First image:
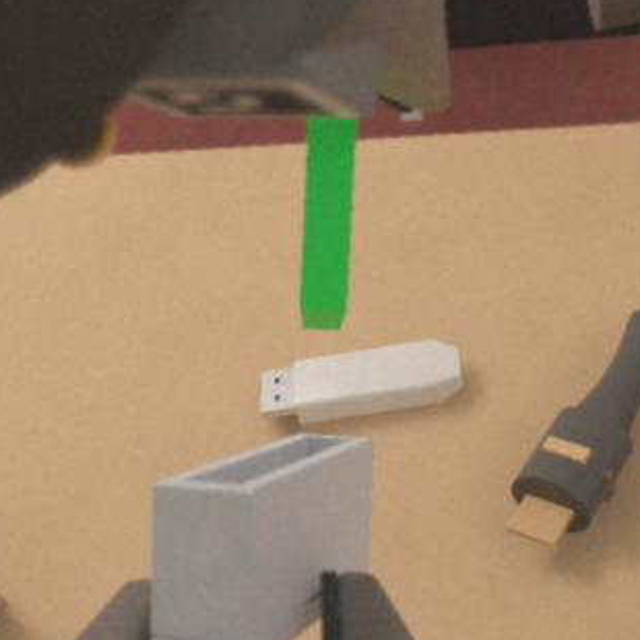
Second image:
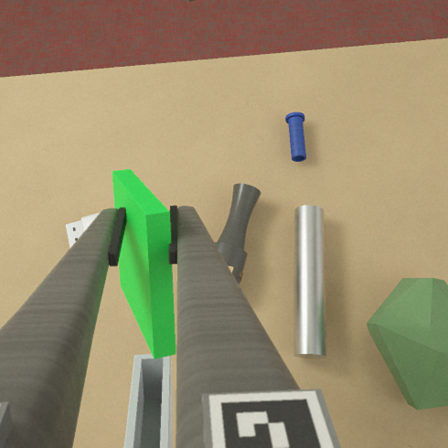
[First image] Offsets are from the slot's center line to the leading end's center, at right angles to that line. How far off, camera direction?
23 mm too far from the camera.
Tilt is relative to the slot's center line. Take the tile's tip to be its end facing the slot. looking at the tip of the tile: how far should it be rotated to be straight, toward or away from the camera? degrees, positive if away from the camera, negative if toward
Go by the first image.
+5°
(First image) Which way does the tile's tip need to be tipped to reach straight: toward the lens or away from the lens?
Away from the lens, by 5°.
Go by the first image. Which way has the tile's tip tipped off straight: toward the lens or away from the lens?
Toward the lens, by 5°.
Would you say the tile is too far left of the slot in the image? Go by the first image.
No
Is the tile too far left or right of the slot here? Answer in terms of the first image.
right
